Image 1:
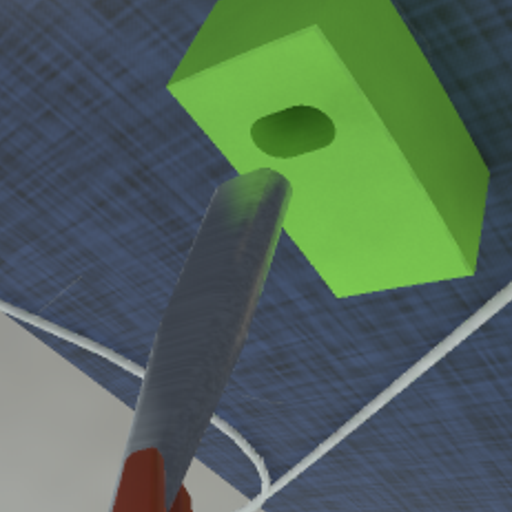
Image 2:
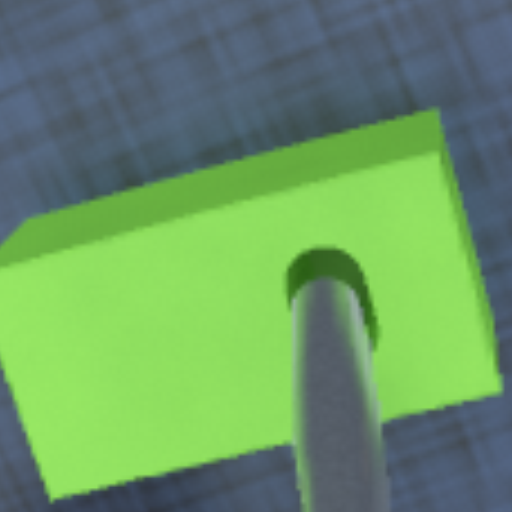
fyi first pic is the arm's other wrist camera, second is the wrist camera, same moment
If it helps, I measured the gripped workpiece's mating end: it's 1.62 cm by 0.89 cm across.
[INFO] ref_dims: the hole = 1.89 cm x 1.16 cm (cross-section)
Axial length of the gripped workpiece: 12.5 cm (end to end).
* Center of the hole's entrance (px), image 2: (332, 309)
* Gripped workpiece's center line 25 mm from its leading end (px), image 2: (336, 400)
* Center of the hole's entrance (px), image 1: (292, 132)
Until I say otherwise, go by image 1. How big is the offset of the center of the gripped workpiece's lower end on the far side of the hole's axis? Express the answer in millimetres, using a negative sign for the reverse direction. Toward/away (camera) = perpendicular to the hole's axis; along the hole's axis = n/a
0.8
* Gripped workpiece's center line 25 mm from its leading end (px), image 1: (225, 267)
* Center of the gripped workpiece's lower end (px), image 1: (257, 181)
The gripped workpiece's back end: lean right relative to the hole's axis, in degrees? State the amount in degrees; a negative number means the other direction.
1
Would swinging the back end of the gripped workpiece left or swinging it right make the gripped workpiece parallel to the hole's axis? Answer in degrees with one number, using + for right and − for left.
-1
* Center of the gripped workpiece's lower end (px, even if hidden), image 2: (331, 324)
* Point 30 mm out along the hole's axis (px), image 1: (252, 233)
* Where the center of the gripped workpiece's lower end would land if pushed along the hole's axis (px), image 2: (338, 290)
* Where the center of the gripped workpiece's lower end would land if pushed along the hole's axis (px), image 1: (278, 130)
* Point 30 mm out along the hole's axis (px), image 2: (318, 375)
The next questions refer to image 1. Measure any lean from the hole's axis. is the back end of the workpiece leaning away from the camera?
no
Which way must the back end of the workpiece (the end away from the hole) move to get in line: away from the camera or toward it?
Away from the camera
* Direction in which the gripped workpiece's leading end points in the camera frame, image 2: [0.02, -0.49, 0.87]
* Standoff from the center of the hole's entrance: 16.5 mm
